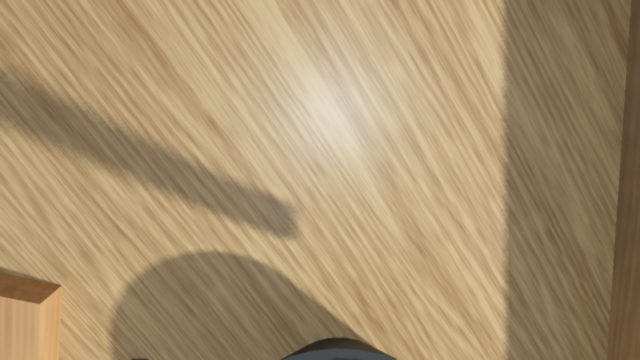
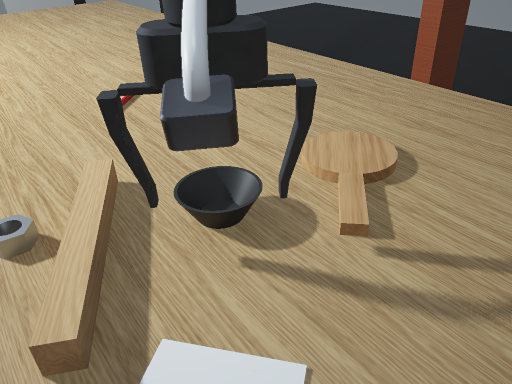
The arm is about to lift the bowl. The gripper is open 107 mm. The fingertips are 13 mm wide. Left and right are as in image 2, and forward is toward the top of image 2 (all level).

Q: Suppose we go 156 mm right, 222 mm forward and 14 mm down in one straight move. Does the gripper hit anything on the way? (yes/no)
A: no
